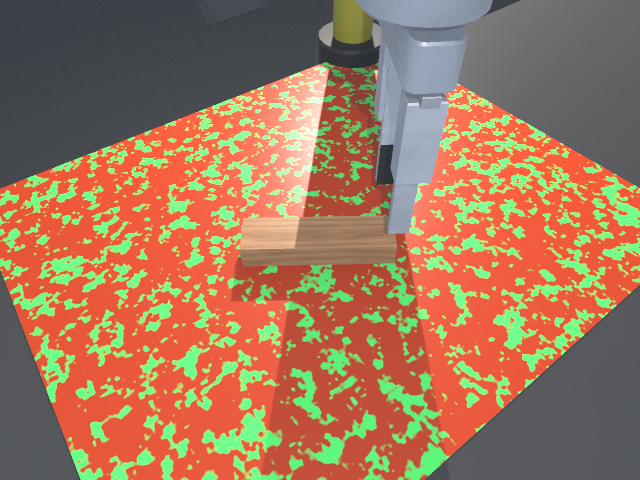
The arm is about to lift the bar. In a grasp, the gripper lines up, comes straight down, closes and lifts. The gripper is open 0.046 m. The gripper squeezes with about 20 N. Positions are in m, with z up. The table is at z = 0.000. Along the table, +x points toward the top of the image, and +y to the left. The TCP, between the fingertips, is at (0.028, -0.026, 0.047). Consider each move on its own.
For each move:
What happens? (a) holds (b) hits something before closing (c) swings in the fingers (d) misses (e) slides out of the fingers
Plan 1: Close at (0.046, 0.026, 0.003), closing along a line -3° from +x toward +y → b
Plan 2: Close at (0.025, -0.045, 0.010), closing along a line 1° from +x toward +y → d
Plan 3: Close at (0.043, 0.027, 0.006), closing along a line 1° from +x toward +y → b
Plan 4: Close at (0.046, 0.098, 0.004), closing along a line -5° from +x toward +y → d
